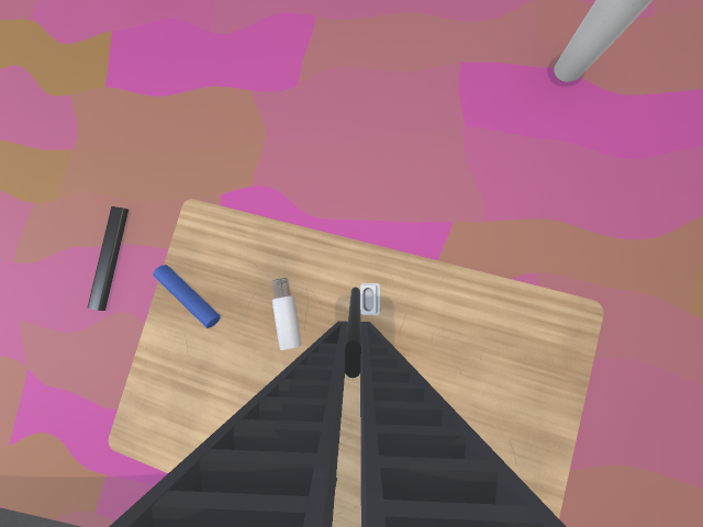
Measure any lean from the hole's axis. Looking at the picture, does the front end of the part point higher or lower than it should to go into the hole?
higher
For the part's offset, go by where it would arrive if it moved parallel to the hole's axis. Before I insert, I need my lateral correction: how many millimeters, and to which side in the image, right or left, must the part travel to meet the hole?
8.4 mm, right
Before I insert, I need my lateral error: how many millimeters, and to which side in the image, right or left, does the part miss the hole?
8.4 mm, left
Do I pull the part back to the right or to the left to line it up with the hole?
right
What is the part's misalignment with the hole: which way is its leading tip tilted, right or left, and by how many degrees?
Left, 6 degrees
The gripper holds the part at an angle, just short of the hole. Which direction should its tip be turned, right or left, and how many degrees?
Right, 6 degrees
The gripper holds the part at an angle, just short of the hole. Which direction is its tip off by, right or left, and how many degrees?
Left, 6 degrees
